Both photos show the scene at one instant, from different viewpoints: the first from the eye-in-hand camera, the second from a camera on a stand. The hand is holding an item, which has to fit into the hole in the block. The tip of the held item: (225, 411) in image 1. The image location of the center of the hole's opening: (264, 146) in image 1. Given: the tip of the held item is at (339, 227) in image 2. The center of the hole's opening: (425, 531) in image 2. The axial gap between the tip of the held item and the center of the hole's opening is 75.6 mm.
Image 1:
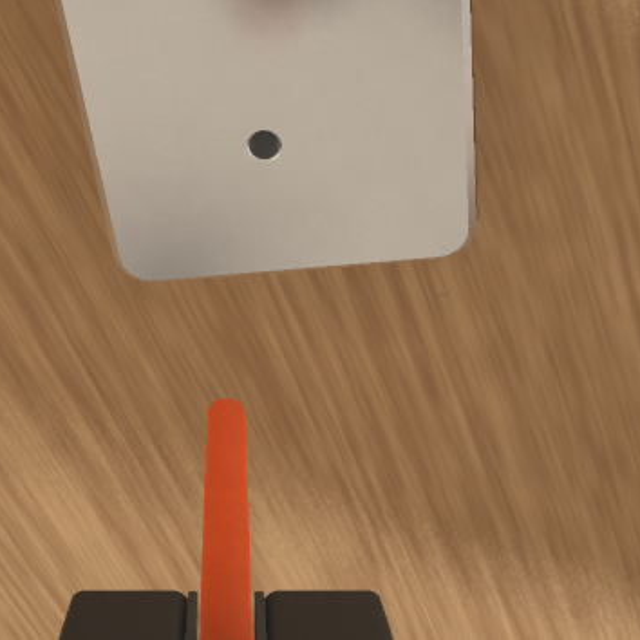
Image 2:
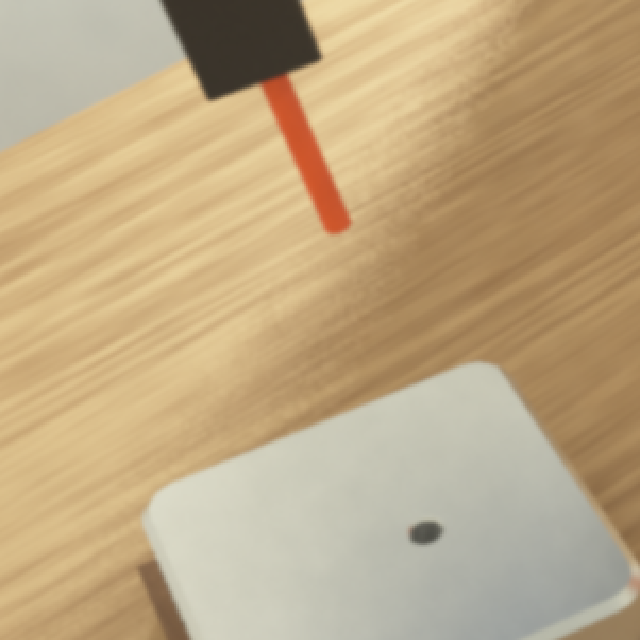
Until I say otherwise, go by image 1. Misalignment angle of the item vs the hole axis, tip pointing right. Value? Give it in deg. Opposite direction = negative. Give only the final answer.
-3
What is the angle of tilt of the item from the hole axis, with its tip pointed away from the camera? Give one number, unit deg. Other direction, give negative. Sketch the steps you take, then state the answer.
If it were straight, the item would be seen about 42° from end-on
It's seen about 35° from end-on
Its tail end leans 42 - 35 = 7° toward the camera, so its tip points away from the camera
=> 7
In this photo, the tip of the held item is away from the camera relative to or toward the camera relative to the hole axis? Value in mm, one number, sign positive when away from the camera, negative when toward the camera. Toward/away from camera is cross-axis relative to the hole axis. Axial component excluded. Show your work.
Image 1: tip at (225, 411), hole at (264, 146)
Image 2: tip at (339, 227), hole at (425, 531)
Let g be the gap along the axis, d the offset away from image 1's camera, and s the offset to the right in image 1
s ≈ -2.5 mm
In image 1 it looks 32.0 mm out along the axis: 0.43 g + 0.9 d + 0.01 s = 32.0
In image 2 it looks 51.0 mm out along the axis: 0.7 g - 0.02 d + 0.72 s = 51.0
Solving: g = 75.4 mm, d = -0.4 mm
=> -0.4
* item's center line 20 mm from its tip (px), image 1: (225, 533)
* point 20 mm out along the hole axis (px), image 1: (261, 194)
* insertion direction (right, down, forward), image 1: [0.07, -0.43, 0.90]
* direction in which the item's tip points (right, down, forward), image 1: [0.00, -0.33, 0.94]
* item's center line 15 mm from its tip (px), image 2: (307, 155)
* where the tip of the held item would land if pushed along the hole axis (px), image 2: (426, 540)
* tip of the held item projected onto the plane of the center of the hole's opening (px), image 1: (251, 143)
